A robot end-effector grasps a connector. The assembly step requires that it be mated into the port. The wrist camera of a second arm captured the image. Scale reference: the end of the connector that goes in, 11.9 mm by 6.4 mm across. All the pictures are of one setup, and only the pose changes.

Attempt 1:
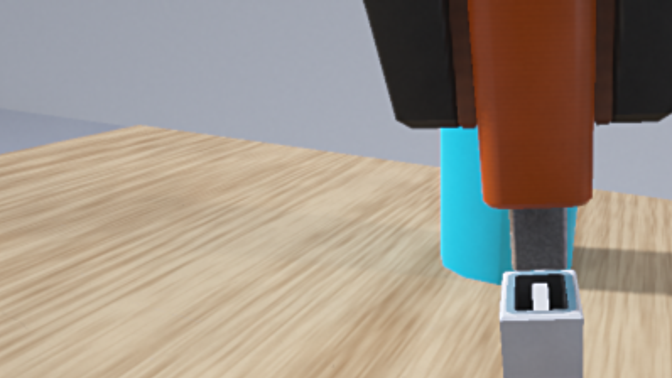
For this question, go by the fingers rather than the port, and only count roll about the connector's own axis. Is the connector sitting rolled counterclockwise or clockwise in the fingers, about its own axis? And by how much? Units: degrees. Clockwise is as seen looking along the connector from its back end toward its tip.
0°

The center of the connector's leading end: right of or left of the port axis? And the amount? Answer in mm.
0.0 mm

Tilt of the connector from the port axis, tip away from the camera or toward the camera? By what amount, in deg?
0°

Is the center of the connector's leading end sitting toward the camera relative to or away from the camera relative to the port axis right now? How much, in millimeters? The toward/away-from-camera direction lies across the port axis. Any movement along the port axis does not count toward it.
0.0 mm

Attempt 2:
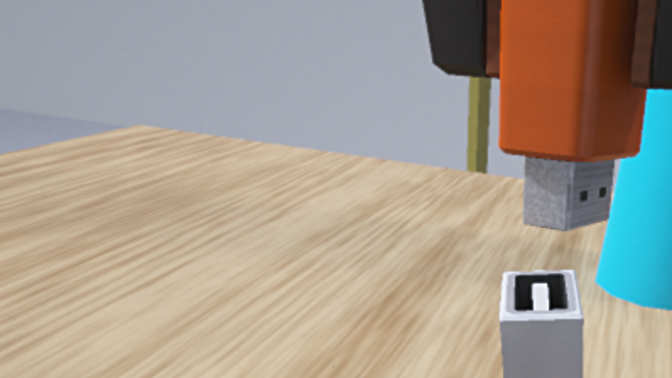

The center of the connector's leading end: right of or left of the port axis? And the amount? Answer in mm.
Right, 3.5 mm

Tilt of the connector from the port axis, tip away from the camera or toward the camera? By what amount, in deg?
Toward, 7°

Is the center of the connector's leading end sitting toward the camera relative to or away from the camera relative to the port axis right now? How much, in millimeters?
Away, 3.1 mm

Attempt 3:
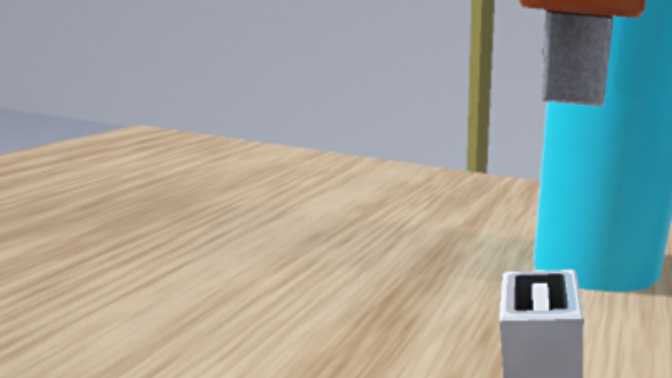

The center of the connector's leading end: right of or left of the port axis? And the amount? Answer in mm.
Right, 3.9 mm

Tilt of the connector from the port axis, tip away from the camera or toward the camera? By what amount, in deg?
0°

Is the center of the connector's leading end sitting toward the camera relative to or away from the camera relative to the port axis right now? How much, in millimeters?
Away, 0.4 mm

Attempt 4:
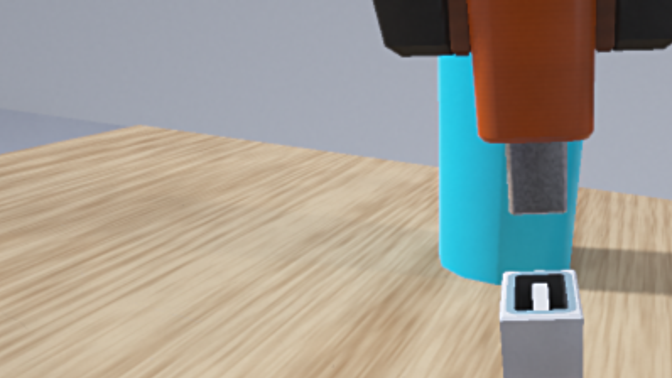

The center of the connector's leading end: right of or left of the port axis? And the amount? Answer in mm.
0.0 mm

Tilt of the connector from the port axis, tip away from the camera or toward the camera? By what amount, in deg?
0°

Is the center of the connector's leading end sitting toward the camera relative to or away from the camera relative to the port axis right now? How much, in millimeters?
Away, 0.1 mm

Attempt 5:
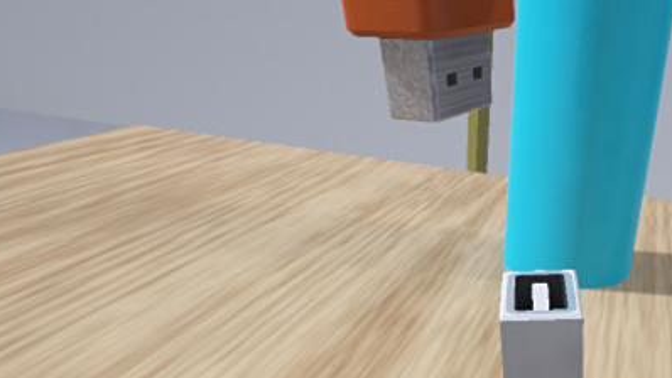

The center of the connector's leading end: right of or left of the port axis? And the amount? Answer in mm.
Left, 10.0 mm

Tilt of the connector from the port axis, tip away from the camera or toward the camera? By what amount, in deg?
Away, 1°

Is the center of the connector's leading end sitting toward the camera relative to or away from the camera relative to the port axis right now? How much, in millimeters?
Away, 3.9 mm

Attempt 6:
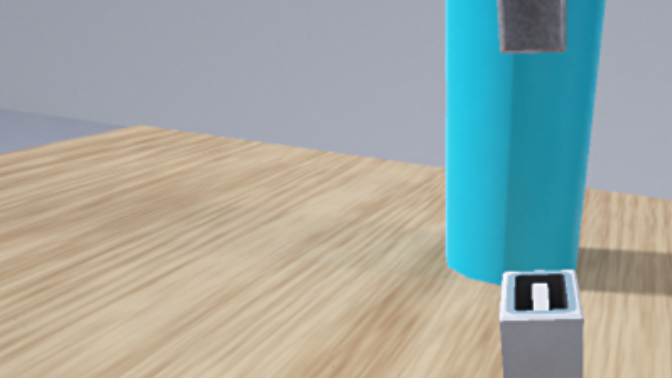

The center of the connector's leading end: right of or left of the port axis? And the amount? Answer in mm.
0.0 mm

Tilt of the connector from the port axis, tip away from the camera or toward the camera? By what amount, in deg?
0°

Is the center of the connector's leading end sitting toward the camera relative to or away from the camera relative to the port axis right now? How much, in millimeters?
0.0 mm

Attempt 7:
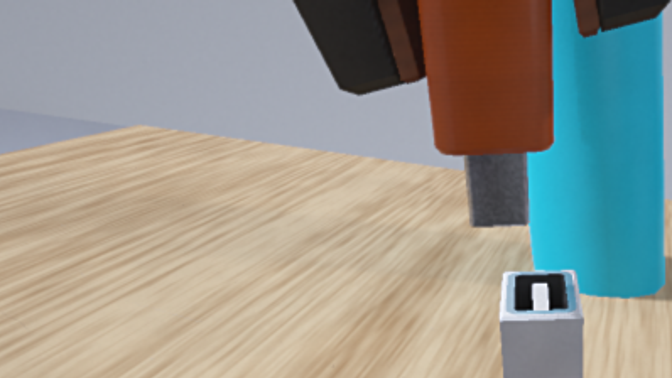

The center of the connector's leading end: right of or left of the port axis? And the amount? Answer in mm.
Left, 4.5 mm

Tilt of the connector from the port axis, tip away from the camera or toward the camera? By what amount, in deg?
0°

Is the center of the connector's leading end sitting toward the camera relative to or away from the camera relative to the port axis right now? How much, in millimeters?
Toward, 2.6 mm

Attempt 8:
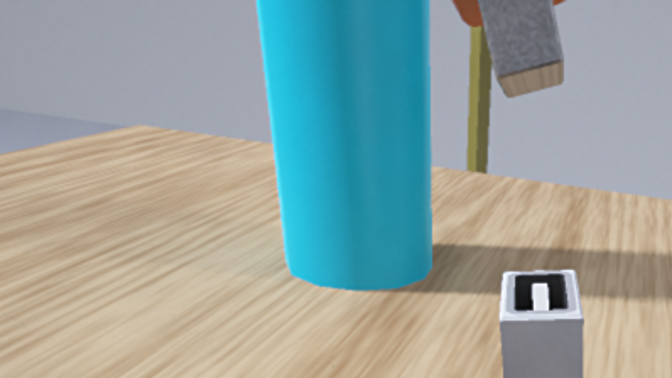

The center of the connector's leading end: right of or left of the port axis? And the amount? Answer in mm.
Left, 0.1 mm

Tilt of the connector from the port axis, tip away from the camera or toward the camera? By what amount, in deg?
Toward, 15°

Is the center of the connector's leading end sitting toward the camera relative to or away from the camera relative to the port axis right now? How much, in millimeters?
Toward, 5.1 mm
